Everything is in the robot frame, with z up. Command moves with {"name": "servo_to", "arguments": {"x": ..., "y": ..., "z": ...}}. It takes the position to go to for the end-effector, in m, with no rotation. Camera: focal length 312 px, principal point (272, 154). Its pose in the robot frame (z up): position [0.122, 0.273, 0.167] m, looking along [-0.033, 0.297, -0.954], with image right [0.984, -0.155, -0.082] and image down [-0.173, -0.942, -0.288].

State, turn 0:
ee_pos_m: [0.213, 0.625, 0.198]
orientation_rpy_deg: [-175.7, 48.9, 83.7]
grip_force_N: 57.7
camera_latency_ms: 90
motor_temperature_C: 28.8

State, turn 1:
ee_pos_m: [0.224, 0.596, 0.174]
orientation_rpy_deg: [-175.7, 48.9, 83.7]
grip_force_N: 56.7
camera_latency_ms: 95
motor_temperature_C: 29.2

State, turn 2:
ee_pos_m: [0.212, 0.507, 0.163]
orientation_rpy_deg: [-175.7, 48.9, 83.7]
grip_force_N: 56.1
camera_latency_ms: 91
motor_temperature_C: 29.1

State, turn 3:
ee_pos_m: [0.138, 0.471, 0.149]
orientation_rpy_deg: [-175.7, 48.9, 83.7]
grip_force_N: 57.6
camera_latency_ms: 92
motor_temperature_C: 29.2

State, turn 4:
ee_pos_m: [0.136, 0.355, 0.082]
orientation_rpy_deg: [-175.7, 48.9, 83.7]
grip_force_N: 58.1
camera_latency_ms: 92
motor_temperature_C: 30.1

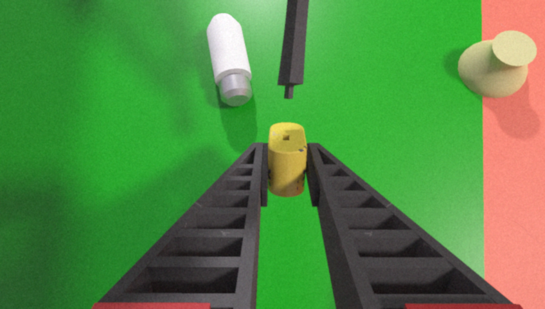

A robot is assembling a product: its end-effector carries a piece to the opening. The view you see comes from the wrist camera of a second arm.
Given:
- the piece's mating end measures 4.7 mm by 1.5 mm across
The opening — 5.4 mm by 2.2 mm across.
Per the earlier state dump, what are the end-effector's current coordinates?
[0.136, 0.355, 0.082]

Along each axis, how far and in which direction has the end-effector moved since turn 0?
[-0.077, -0.270, -0.116]

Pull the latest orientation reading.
[-175.7, 48.9, 83.7]

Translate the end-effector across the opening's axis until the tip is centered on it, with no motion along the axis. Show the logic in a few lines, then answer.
Now at [0.136, 0.355, 0.082]
Move by [-0.001, -0.002, 0.002]
x: 0.136 - 0.001 = 0.135
y: 0.355 - 0.002 = 0.353
z: 0.082 + 0.002 = 0.084
=> {"name": "servo_to", "arguments": {"x": 0.135, "y": 0.353, "z": 0.084}}
